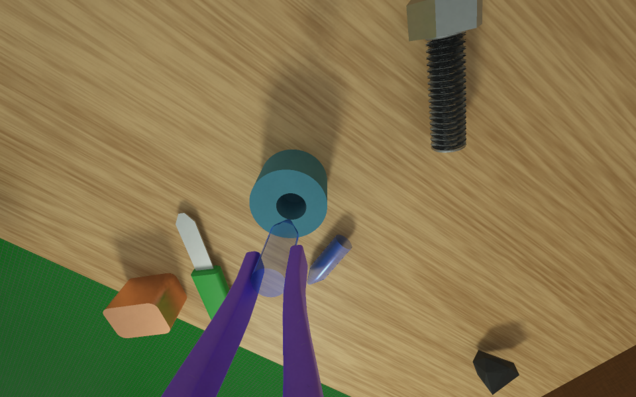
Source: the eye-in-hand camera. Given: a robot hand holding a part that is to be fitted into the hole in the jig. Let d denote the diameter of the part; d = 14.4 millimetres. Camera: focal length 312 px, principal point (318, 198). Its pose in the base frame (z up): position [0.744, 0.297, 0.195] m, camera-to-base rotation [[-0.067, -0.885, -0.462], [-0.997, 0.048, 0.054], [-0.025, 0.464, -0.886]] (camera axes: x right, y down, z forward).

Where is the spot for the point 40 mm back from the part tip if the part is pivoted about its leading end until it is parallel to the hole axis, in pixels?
(278, 272)
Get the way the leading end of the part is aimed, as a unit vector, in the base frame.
[-0.04, -0.05, -1.00]
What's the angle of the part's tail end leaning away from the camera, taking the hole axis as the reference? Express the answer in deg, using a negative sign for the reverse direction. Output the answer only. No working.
-1.5
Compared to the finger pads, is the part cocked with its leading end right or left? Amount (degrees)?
right, 2.6°
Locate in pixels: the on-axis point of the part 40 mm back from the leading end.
(272, 269)
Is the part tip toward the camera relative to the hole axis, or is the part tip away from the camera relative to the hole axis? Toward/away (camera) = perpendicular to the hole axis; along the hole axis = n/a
toward
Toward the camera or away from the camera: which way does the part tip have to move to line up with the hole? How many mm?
away, 2.1 mm
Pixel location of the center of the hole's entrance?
(291, 206)
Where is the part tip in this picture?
(288, 222)
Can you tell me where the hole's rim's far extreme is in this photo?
(288, 219)
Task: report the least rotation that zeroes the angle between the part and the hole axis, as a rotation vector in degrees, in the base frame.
[3, -2, 0]
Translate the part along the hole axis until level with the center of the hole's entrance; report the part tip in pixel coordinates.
(292, 203)
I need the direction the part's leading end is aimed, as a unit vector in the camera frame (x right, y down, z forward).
[0.08, -0.43, 0.90]
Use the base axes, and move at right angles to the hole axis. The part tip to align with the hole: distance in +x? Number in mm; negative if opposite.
-1.9
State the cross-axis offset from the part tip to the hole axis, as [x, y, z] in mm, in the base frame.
[-1.9, 0.8, 0.0]
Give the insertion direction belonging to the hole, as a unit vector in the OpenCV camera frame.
[0.03, -0.46, 0.89]
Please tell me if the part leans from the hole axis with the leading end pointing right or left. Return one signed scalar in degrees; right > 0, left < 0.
3.4
